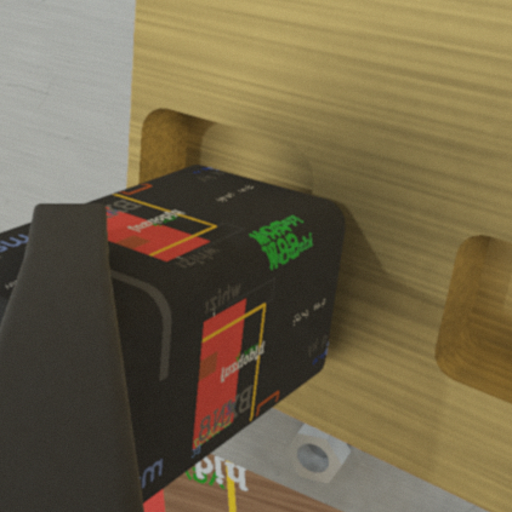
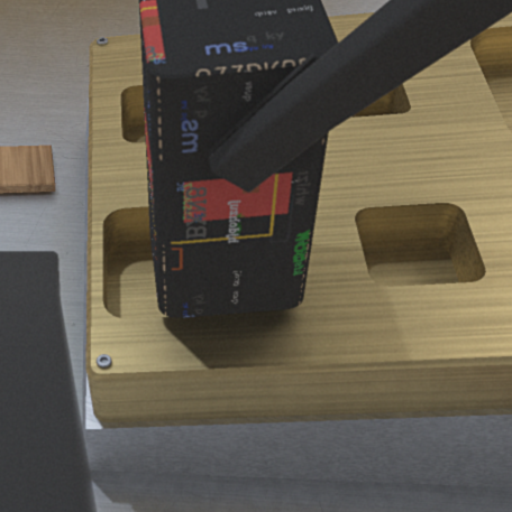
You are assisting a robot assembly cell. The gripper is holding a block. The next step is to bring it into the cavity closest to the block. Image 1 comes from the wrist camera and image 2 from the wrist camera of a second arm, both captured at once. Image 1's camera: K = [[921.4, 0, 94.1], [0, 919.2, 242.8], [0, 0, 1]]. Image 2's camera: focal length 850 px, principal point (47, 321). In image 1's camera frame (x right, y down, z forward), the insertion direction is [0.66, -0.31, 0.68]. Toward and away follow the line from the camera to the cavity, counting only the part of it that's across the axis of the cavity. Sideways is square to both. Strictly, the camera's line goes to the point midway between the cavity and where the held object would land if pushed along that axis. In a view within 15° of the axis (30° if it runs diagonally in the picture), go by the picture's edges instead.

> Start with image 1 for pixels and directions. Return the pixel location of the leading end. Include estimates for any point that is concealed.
(252, 267)
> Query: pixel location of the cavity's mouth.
(215, 219)
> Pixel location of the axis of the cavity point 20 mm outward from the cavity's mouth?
(163, 246)
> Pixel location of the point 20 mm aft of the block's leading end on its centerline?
(202, 294)
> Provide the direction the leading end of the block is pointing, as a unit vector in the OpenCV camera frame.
[0.66, -0.26, 0.70]
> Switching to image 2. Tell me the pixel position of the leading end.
(222, 263)
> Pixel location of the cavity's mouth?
(177, 257)
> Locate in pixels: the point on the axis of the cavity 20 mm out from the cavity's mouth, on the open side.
(176, 212)
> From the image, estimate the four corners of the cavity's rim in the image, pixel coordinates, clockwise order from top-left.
(102, 209), (245, 199), (262, 312), (102, 320)
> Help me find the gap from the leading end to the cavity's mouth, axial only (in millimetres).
3.5 mm
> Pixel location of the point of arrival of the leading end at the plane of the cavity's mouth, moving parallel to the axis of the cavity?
(222, 270)
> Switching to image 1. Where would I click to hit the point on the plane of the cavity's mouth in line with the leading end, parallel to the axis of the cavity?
(260, 262)
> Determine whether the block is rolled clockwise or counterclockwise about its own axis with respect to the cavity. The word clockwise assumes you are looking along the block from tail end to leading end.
Counterclockwise
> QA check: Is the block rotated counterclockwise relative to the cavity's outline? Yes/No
Yes
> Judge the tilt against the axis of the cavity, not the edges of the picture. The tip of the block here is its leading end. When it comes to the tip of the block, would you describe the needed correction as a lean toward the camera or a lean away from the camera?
Toward
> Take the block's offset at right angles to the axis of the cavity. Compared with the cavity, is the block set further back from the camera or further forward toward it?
Further forward
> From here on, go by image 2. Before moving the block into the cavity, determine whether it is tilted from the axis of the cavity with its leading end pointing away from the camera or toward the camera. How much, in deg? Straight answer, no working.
Toward, 3°
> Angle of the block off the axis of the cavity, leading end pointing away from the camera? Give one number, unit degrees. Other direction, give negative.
-3
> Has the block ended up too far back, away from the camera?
No
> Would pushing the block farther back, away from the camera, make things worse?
No
